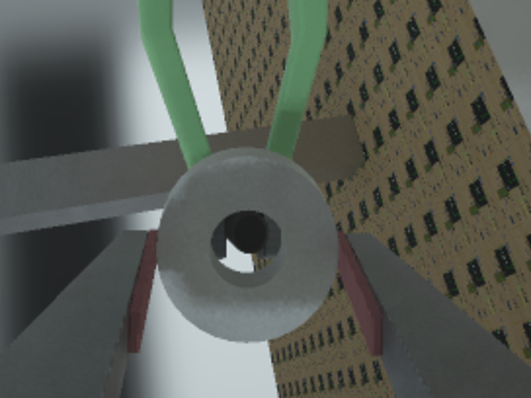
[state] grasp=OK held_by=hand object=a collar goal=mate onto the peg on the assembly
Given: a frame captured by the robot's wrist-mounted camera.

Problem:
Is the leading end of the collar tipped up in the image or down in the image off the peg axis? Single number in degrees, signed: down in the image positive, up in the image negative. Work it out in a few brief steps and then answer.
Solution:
Leading end at (246, 235)
10 mm back along its center line: (248, 252)
If it were straight, that would be at (253, 240)
The difference has a component of 12.1 px down in the image
At about 4.64 px/mm, that's 12.1 / 4.64 = 2.6 mm
Its rear end leans asin(2.6 / 10) = 15° that way, so its leading end points up in the image
Answer: -15

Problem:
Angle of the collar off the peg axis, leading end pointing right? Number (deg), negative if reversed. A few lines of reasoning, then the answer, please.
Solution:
Leading end at (246, 235)
10 mm back along its center line: (248, 252)
If it were straight, that would be at (253, 240)
The difference has a component of 5.0 px left
At about 4.16 px/mm, that's 5.0 / 4.16 = 1.2 mm
Its rear end leans asin(1.2 / 10) = 7° that way, so its leading end points right
Answer: 7
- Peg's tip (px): (250, 232)
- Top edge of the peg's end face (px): (249, 215)
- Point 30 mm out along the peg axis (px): (273, 251)

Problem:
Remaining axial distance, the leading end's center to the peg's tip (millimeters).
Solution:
Hard to tell when looking along the axis: probably 0 to 18 mm. A look from the side would help.
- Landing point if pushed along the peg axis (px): (241, 230)
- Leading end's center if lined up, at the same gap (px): (255, 236)
